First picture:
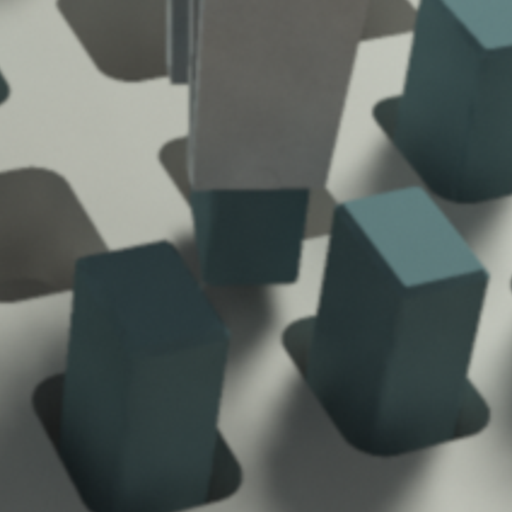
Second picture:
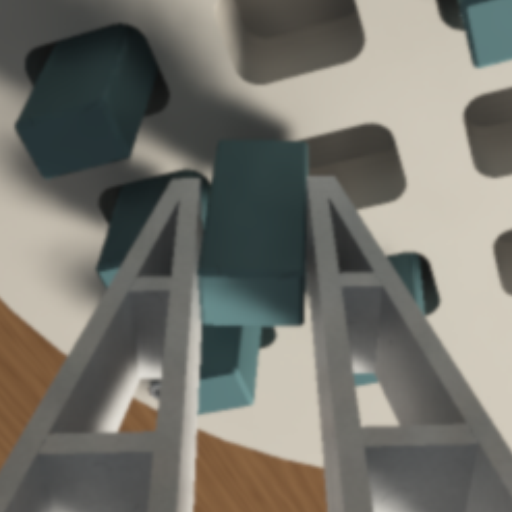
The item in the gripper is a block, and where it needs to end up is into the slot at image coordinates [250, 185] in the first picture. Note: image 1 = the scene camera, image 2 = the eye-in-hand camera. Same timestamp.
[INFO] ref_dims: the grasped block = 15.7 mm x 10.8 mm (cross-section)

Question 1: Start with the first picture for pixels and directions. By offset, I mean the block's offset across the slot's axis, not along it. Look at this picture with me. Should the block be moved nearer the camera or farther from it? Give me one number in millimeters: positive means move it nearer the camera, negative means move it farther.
-13.9 mm
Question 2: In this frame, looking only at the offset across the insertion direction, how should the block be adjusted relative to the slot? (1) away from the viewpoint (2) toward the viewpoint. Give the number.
1
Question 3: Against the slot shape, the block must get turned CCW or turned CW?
CCW
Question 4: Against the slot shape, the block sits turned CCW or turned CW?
CW
